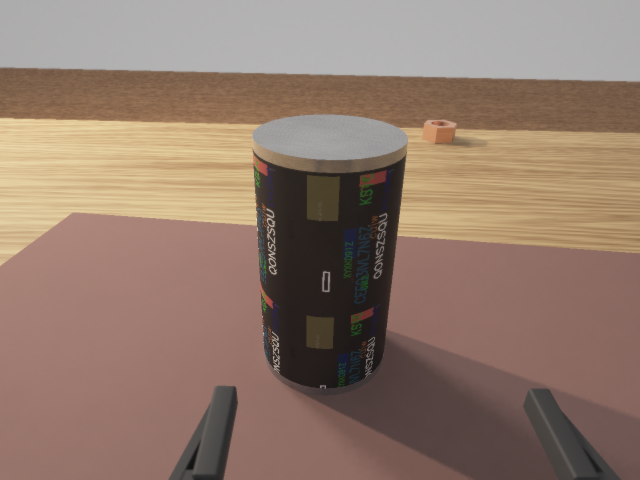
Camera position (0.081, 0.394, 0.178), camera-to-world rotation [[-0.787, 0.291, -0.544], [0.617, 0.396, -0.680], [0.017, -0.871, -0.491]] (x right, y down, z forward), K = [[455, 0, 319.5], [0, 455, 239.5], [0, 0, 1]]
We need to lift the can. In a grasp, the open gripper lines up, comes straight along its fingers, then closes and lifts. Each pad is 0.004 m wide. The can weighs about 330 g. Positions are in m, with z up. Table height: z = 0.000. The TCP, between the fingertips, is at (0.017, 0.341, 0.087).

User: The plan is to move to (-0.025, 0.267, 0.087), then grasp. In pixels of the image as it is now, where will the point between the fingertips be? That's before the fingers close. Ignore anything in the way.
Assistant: (327, 234)

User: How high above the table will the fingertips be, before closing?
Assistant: 0.087 m

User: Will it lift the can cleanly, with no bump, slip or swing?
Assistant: No.
